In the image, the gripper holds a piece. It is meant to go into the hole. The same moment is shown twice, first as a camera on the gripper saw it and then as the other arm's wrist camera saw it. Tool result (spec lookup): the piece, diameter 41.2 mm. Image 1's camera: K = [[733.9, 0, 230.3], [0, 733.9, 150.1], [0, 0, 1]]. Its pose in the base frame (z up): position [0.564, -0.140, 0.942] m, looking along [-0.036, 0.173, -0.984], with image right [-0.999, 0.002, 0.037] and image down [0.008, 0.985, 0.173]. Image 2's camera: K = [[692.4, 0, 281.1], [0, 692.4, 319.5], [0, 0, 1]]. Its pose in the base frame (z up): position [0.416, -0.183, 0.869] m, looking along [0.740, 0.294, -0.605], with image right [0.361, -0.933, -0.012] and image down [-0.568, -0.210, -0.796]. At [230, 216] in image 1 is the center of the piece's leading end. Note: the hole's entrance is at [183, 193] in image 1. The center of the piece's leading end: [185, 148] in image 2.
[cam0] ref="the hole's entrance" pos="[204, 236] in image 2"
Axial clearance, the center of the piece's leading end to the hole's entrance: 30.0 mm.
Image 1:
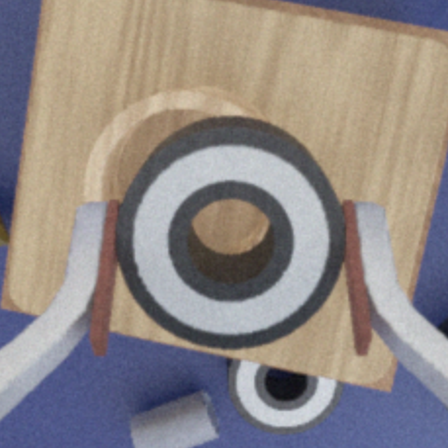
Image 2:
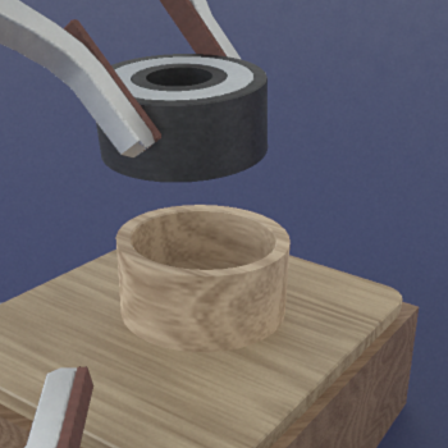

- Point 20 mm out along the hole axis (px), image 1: [169, 212]
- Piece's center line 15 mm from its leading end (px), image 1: [230, 238]
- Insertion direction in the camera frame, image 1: [0.10, -0.15, 0.98]
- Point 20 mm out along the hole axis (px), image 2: [204, 169]
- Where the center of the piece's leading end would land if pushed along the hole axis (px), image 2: [186, 257]
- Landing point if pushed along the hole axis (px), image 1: [242, 187]
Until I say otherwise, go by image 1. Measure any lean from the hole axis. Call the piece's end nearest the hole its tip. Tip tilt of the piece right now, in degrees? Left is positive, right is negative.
+6°
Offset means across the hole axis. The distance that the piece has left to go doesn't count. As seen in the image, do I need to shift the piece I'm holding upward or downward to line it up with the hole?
downward
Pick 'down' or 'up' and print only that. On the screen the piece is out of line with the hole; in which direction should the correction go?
down
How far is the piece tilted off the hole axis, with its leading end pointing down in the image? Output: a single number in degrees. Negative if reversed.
-1
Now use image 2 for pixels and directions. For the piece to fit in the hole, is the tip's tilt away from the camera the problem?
Yes
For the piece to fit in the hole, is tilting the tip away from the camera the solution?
No
